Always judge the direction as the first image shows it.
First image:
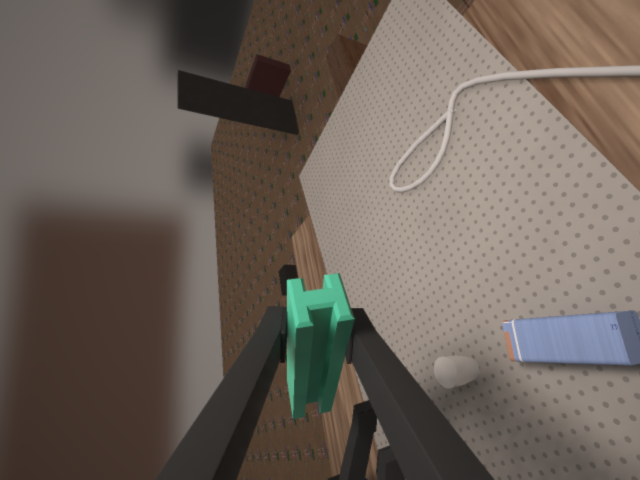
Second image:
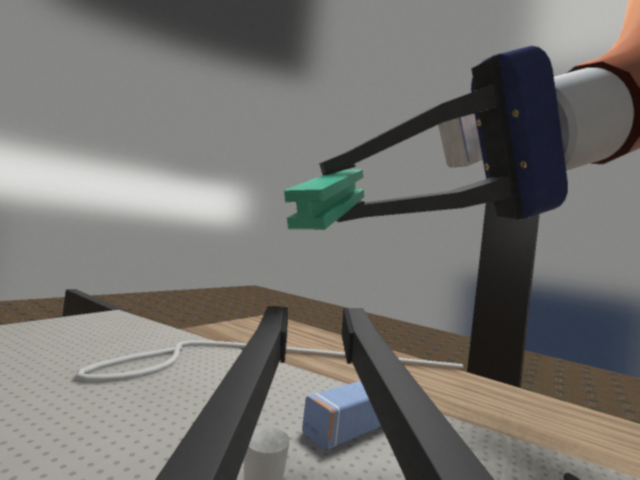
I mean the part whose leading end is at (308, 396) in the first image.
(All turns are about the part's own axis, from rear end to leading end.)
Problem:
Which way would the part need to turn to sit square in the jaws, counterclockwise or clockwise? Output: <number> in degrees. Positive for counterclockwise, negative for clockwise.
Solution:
-11
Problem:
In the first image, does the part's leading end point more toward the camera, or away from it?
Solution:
Away
